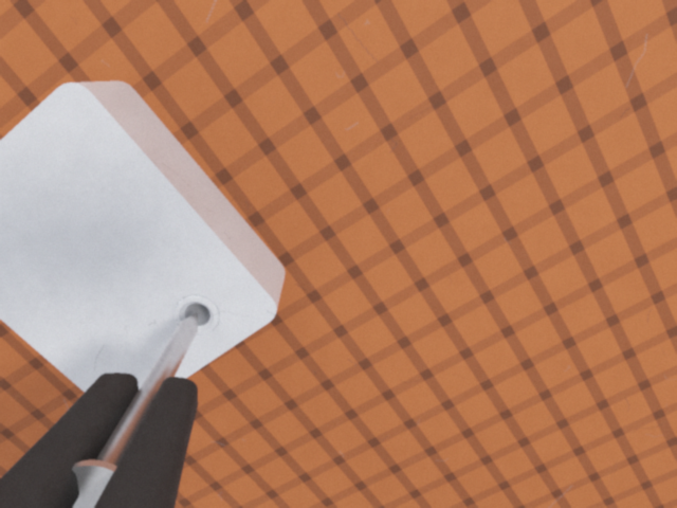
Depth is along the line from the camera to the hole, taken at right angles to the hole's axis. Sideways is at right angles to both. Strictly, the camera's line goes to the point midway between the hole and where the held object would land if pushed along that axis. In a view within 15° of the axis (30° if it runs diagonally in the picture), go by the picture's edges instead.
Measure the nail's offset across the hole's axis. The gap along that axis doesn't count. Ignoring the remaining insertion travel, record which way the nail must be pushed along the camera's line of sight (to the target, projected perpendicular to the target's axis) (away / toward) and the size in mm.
Away, 0.8 mm
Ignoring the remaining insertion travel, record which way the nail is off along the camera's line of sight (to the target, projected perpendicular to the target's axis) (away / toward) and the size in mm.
Toward, 0.8 mm
